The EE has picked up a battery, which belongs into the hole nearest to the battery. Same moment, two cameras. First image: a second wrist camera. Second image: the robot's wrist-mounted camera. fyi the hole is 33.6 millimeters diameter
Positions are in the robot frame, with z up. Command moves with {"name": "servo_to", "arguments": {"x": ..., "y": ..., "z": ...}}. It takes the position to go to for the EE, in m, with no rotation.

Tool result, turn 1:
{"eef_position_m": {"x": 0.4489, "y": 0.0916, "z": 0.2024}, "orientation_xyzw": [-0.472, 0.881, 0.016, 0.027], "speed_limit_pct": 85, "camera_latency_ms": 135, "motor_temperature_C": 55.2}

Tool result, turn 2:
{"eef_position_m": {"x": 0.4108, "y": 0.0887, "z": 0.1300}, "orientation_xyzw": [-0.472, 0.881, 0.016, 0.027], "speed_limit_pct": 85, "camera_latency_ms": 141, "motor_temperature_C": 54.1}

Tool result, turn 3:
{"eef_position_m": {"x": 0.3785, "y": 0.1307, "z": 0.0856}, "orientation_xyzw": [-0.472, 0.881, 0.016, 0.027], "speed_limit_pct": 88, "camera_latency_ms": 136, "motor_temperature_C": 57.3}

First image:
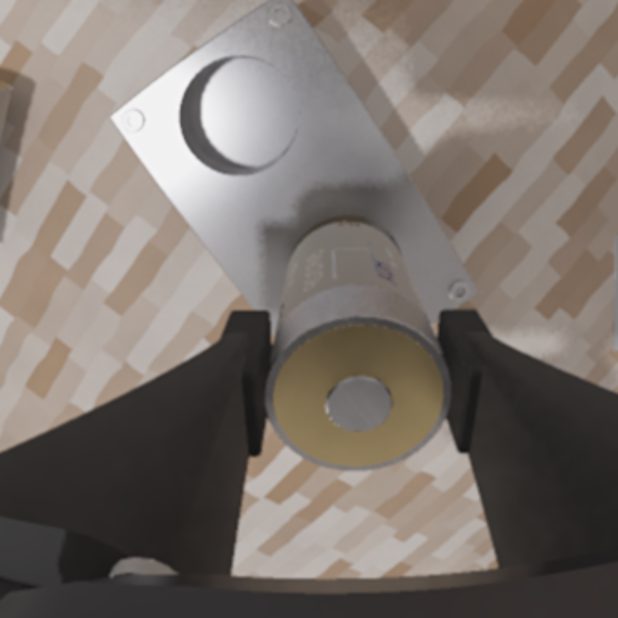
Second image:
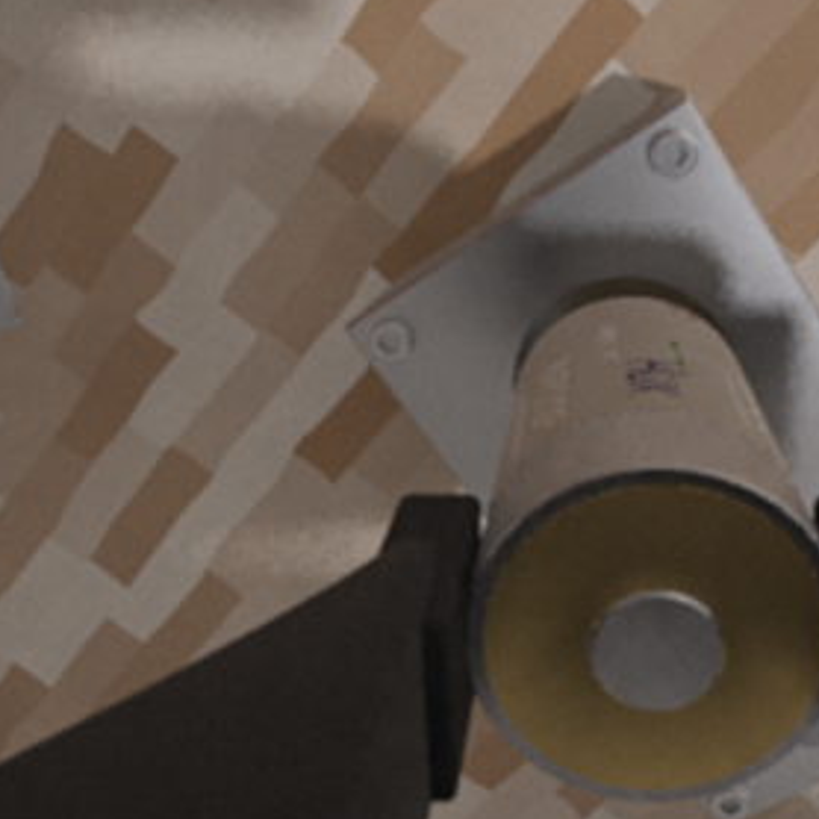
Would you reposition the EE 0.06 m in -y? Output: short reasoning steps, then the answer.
Now at {"x": 0.3785, "y": 0.1307, "z": 0.0856}
Move by {"x": 0.0000, "y": -0.0600, "z": 0.0000}
x: 0.3785 + 0.0000 = 0.3785
y: 0.1307 - 0.0600 = 0.0707
z: 0.0856 + 0.0000 = 0.0856
Final answer: {"name": "servo_to", "arguments": {"x": 0.3785, "y": 0.0707, "z": 0.0856}}

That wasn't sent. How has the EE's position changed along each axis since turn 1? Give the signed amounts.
{"x": -0.0704, "y": 0.0391, "z": -0.1168}

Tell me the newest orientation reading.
[-0.472, 0.881, 0.016, 0.027]
